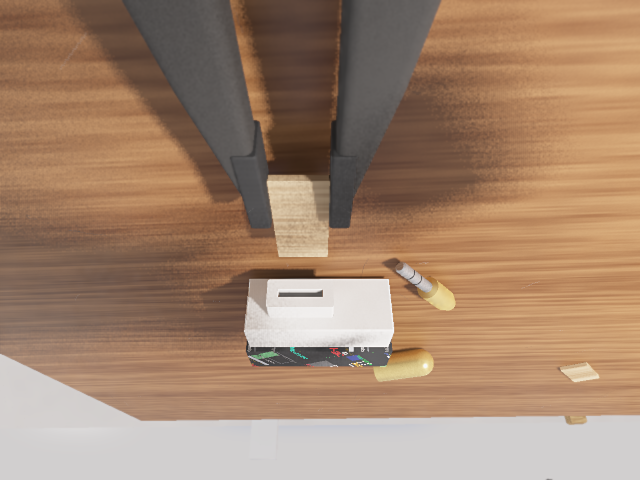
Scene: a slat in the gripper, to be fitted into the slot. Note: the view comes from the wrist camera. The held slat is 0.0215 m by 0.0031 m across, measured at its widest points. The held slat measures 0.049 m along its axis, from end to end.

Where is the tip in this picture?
(303, 254)
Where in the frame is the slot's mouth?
(300, 293)
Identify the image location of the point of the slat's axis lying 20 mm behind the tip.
(301, 227)
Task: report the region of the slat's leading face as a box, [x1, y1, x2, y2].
[278, 251, 327, 257]
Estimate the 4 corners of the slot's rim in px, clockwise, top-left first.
(278, 289), (322, 289), (322, 296), (277, 296)
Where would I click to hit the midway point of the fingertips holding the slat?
(300, 211)
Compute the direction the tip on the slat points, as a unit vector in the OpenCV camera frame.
[0.00, 0.56, 0.83]
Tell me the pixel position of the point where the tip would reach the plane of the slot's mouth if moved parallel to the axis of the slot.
(305, 288)
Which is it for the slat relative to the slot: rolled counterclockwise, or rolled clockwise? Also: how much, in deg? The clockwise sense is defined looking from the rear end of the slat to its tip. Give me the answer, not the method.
0°
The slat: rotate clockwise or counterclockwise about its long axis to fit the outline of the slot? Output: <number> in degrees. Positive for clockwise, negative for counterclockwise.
0
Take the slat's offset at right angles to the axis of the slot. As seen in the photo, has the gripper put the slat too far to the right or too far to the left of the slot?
It has put it too far to the right.
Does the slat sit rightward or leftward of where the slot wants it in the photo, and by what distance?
Rightward, 2.8 mm
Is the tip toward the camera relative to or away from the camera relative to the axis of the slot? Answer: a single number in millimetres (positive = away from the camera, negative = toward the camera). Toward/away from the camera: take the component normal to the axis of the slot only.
2.1
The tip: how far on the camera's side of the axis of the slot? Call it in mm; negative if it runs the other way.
-2.1
